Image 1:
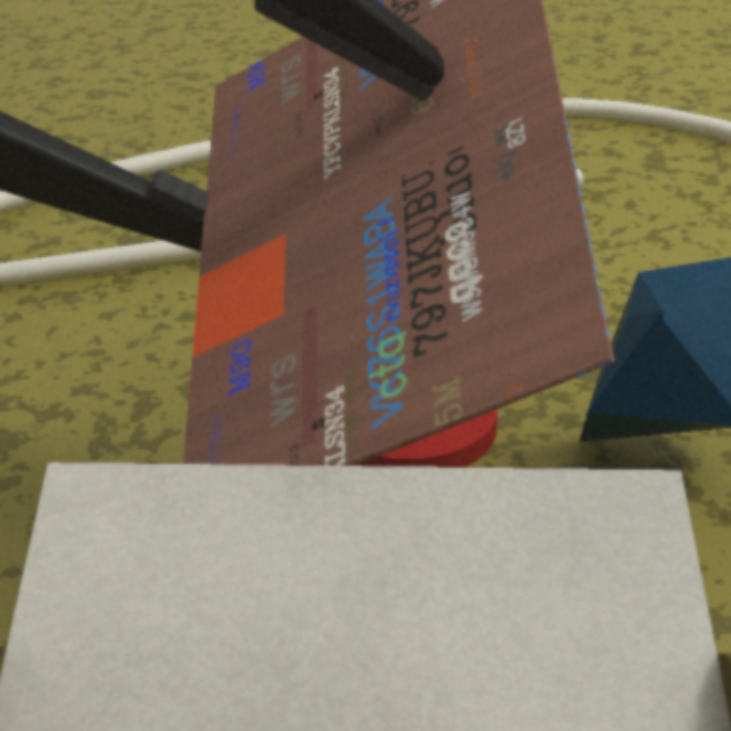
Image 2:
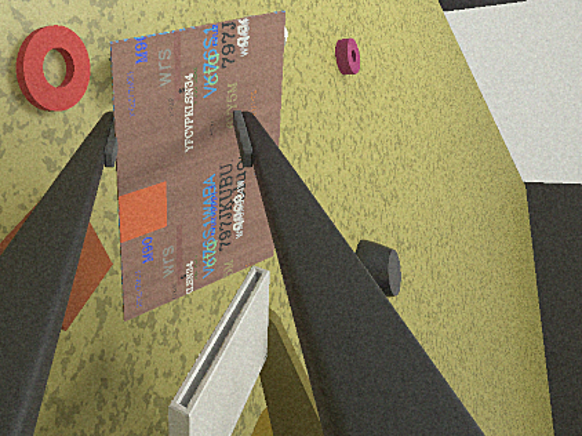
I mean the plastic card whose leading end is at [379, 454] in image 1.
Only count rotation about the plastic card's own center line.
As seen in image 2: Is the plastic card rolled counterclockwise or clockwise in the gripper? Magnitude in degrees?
counterclockwise, 28.3°
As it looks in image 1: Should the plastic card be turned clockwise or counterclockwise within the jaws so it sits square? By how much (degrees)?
counterclockwise, 28.3°
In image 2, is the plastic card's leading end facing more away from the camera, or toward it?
away
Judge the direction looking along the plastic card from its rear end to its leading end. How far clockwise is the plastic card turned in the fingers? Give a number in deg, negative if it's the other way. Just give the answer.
-28.3
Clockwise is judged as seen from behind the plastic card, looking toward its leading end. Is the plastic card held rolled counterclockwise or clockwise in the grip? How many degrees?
counterclockwise, 28.3°
